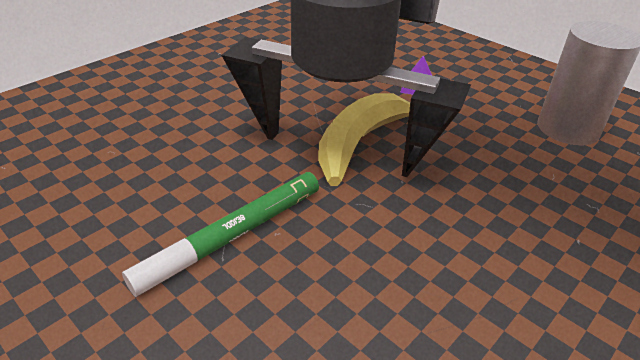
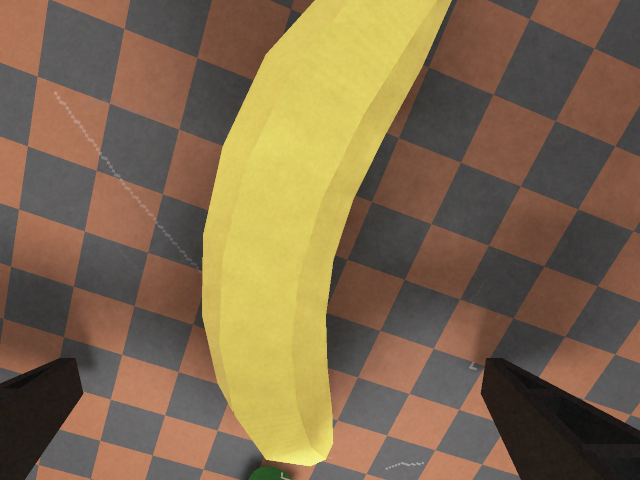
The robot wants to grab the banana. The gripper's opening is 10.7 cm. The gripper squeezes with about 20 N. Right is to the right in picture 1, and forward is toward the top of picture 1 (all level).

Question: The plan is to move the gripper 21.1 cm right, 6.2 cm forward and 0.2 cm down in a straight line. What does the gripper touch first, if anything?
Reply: The banana
